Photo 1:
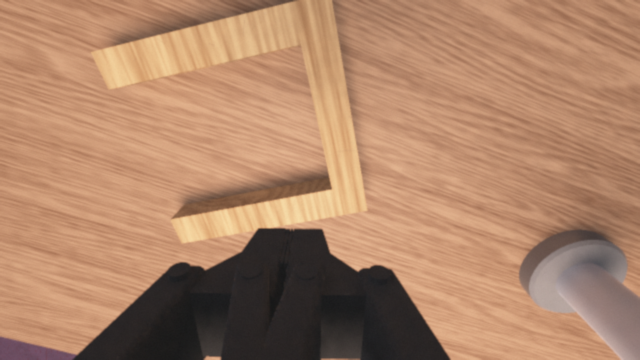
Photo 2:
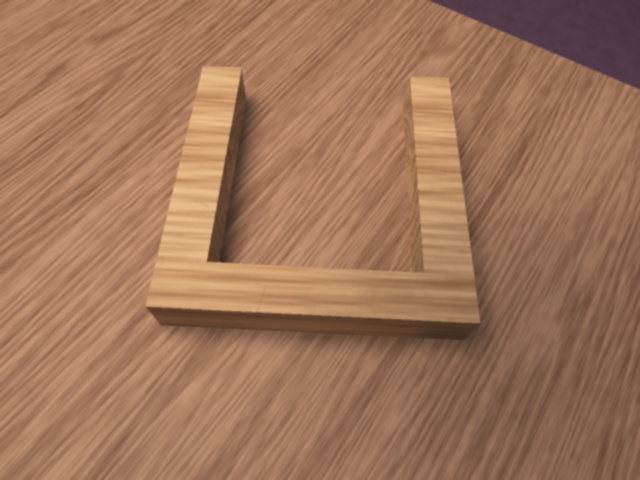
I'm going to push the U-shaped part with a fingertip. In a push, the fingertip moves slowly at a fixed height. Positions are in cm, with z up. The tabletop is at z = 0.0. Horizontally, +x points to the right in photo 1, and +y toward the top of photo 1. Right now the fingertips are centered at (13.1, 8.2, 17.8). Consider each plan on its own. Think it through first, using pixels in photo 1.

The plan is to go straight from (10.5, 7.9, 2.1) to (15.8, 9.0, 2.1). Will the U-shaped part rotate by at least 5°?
Center of mass: (268, 130)
Path: (279, 131) to (347, 116)
Looking along the push, its line passes 0.1 cm right of the center of mass.
That leaves almost no lever to turn it.
Answer: No

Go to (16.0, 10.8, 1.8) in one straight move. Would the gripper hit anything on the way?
Path of the gripper's tip: (291, 256) to (351, 91)
Height above the table: 17.8 cm to 1.8 cm
After 15.6 cm, a finger hits the U-shaped part at (349, 108).
Answer: Yes.

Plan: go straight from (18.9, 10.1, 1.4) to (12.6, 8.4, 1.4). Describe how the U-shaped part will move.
Center of mass: (268, 130)
Path: (388, 100) to (306, 122)
Looking along the push, its line passes 0.1 cm left of the center of mass.
That leaves almost no lever to turn it.
Answer: It slides along with almost no turn.

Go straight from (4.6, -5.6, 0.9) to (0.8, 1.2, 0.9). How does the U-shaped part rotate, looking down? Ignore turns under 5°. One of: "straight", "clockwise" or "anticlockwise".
Center of mass: (268, 130)
Path: (229, 260) to (179, 200)
Looking along the push, its line passes 10.8 cm left of the center of mass.
Pushing on the left turns it clockwise.
Answer: clockwise

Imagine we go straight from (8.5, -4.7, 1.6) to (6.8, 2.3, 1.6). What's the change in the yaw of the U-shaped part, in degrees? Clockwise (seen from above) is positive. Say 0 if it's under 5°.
Center of mass: (268, 130)
Path: (266, 259) to (240, 193)
Looking along the push, its line passes 4.0 cm left of the center of mass.
Pushing on the left turns it clockwise.
Answer: 12

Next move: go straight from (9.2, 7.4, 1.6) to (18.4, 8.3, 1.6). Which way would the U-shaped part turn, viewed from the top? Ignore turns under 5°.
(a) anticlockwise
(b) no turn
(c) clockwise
Center of mass: (268, 130)
Path: (264, 135) to (380, 125)
Looking along the push, its line passes 0.3 cm right of the center of mass.
That leaves almost no lever to turn it.
Answer: b

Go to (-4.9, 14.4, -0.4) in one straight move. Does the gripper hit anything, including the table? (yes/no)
Path of the gripper's tip: (291, 256) to (80, 39)
Height above the table: 17.8 cm to -0.4 cm
After 21.9 cm, a finger hits the U-shaped part at (94, 51).
Answer: yes
